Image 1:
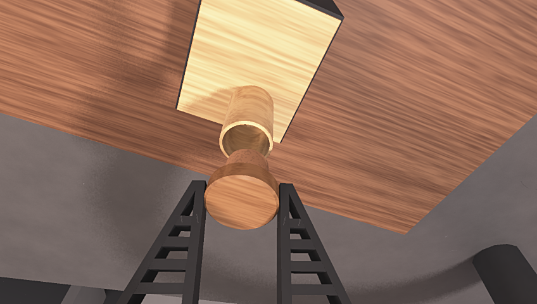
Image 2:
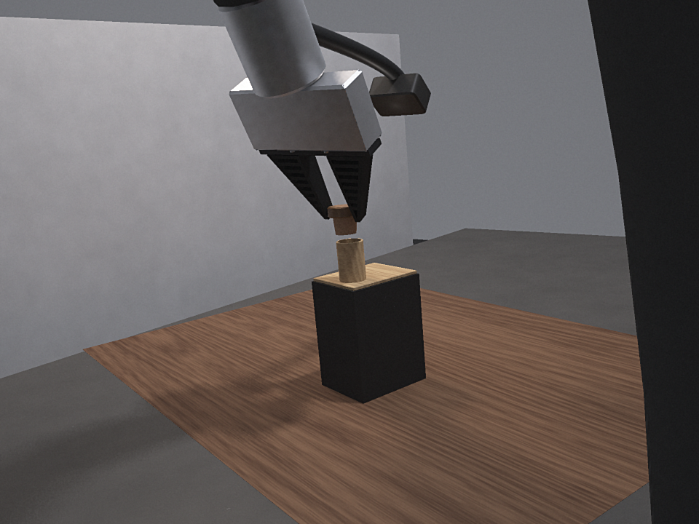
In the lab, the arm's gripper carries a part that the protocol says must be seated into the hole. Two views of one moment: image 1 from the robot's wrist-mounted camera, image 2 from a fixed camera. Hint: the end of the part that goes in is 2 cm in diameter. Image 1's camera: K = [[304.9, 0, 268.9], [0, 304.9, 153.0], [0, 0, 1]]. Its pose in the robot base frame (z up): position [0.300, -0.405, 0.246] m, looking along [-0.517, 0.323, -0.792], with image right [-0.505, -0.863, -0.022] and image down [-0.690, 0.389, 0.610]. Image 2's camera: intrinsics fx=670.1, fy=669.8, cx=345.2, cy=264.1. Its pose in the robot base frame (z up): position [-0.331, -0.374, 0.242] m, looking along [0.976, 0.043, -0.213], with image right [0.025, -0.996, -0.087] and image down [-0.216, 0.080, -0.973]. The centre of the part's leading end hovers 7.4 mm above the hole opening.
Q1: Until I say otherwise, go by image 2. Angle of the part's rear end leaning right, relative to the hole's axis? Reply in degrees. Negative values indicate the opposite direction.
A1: 0

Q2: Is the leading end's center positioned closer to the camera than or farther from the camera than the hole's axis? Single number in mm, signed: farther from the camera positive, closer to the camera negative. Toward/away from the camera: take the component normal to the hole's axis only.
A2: -5.6

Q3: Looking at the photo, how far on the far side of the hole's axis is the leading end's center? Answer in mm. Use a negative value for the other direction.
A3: -5.6

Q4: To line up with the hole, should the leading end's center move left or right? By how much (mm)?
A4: right, 2.4 mm

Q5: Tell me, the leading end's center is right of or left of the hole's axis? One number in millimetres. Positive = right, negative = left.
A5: -2.4

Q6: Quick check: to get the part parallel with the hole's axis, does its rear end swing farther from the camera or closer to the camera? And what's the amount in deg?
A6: closer, 2 degrees
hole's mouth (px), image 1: (246, 144)
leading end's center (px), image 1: (247, 165)
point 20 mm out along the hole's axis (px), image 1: (241, 174)
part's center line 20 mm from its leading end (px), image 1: (242, 198)
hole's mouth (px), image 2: (349, 240)
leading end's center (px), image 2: (346, 233)
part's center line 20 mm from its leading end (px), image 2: (344, 210)
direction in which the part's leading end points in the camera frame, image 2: [0.09, 0.98, 0.18]
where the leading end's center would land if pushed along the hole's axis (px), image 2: (346, 242)
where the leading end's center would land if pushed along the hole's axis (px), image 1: (248, 155)

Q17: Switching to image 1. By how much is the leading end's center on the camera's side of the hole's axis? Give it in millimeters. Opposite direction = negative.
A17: -5.7

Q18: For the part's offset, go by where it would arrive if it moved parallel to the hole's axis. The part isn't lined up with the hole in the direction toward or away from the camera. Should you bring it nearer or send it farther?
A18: Nearer
